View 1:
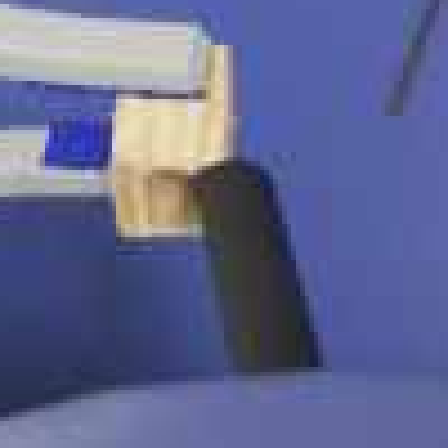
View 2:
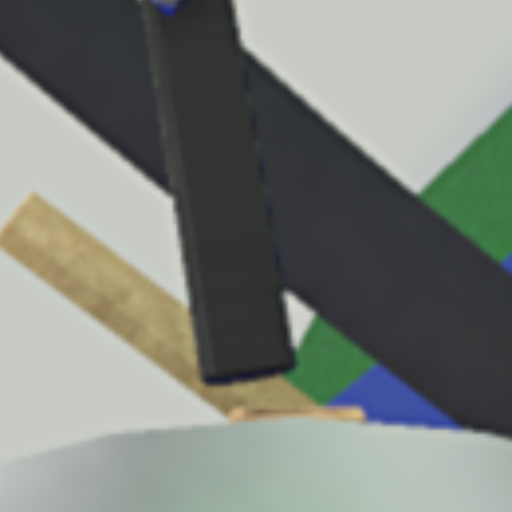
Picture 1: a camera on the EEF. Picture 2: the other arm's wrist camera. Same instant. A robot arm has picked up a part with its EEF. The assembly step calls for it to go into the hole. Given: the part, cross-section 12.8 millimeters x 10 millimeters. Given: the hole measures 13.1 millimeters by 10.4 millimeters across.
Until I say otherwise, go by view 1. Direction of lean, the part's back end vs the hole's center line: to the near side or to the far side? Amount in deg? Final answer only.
Near side, 11 degrees
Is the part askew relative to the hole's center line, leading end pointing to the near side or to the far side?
Far side
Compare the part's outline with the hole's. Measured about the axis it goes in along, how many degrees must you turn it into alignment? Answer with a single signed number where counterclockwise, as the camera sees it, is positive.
-16 degrees
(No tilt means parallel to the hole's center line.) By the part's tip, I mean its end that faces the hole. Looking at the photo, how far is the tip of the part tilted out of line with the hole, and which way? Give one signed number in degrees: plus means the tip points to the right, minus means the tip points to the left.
-10°
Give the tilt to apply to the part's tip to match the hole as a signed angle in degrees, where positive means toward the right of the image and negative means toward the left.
+10°
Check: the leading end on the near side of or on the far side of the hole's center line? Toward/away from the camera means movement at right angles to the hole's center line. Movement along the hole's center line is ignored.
Near side
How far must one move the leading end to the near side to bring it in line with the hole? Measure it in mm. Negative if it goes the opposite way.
-6.9
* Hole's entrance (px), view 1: (172, 200)
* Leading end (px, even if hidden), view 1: (228, 193)
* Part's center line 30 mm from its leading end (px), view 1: (266, 351)
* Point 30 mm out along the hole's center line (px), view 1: (161, 382)
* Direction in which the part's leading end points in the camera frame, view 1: [-0.17, -0.59, 0.79]
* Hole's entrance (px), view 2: (296, 413)
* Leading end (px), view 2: (249, 376)
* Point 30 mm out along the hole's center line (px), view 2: (296, 169)
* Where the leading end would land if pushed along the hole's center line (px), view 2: (249, 407)
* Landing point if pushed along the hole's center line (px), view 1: (228, 171)
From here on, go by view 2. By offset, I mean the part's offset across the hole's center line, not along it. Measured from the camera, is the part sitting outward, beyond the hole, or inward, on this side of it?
Outward
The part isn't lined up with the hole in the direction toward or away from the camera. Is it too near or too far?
Too far
